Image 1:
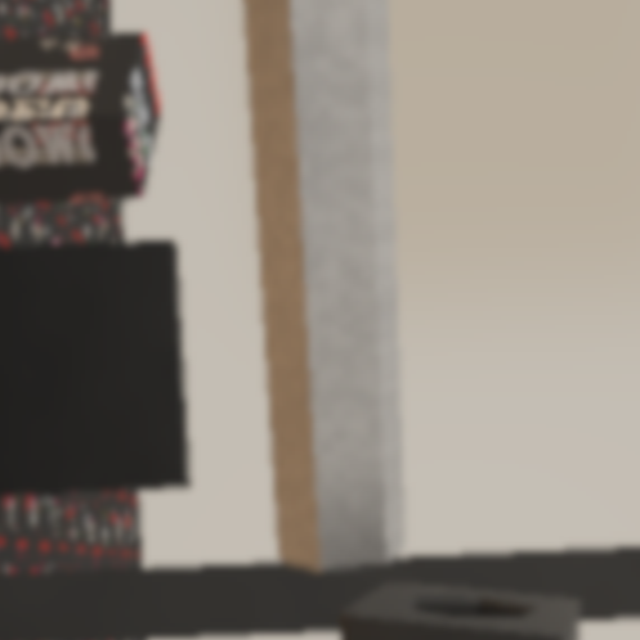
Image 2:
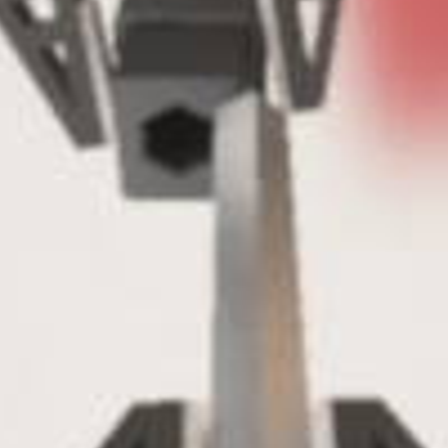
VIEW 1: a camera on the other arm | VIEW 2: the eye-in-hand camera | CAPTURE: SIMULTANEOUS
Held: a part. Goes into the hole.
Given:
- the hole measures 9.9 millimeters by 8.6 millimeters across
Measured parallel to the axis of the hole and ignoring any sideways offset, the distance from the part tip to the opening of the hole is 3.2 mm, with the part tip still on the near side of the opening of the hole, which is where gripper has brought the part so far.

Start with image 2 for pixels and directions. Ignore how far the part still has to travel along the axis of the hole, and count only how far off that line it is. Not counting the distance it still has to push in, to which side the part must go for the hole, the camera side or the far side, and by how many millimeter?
To the far side, 5.5 mm.
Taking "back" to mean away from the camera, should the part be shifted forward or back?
back
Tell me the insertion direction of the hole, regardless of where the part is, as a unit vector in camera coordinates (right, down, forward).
[0.05, -0.66, 0.75]
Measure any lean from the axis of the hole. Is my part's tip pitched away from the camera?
Yes.
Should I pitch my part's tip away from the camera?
No.
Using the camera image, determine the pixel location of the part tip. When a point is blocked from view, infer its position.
(251, 127)
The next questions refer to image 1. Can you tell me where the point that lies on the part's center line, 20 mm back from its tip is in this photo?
(329, 269)
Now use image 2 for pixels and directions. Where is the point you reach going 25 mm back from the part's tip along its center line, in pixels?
(253, 231)
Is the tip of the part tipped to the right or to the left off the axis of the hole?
Left
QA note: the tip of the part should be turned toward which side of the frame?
Right
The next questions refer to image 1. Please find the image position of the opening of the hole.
(468, 606)
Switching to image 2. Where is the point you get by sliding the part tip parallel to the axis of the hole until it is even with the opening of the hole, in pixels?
(253, 112)
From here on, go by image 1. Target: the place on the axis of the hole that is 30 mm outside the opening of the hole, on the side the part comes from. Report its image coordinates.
(498, 181)
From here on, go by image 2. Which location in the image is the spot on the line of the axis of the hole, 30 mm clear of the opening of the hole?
(153, 299)
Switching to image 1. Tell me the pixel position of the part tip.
(342, 559)
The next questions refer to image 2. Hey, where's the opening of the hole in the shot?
(180, 141)
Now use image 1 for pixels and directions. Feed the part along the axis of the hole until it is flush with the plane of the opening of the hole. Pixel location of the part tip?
(340, 603)
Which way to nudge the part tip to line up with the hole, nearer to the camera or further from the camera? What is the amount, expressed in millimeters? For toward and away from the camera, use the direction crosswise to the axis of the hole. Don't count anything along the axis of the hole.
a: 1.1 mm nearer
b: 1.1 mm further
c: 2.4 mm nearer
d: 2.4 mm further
d
